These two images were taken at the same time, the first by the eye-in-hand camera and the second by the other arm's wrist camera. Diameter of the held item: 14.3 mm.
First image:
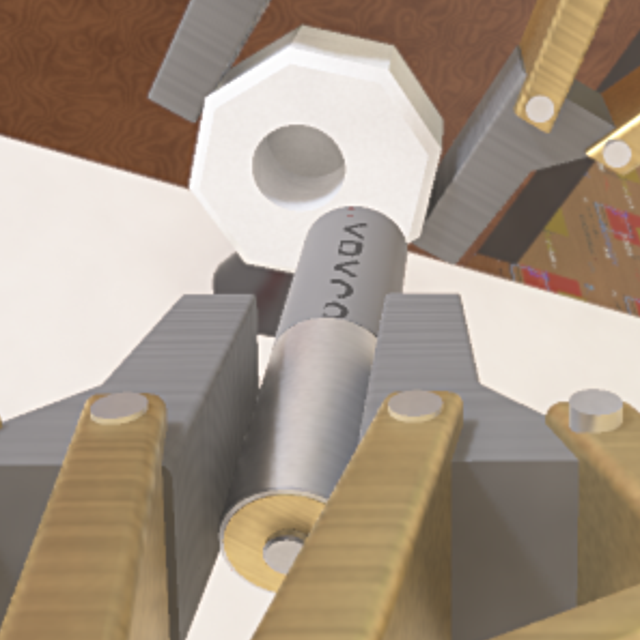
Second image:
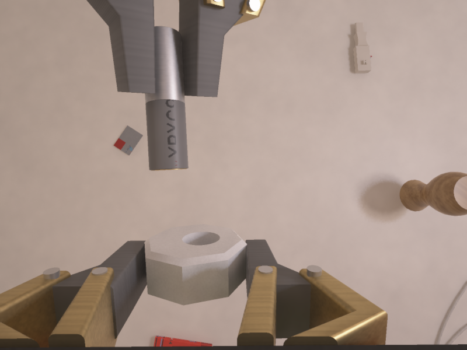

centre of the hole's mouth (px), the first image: [298, 168]
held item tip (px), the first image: [356, 248]
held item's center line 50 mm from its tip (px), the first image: [290, 546]
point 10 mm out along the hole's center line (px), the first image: [289, 193]
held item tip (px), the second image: [169, 169]
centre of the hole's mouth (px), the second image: [201, 238]
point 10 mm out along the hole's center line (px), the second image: [200, 214]
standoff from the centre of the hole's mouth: 29.1 mm
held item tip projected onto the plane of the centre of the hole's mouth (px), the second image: [172, 244]
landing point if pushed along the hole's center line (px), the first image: [373, 167]
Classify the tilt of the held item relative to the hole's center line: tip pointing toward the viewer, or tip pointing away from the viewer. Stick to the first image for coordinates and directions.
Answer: toward
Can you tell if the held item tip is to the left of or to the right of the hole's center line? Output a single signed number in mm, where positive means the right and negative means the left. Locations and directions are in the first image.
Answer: 11.7
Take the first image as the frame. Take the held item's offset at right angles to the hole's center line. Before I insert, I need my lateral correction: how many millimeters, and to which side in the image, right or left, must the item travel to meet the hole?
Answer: 11.7 mm, left
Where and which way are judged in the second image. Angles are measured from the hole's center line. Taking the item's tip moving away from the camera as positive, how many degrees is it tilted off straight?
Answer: -8°
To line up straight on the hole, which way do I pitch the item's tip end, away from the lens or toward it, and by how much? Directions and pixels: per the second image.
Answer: Away from the lens, 8°
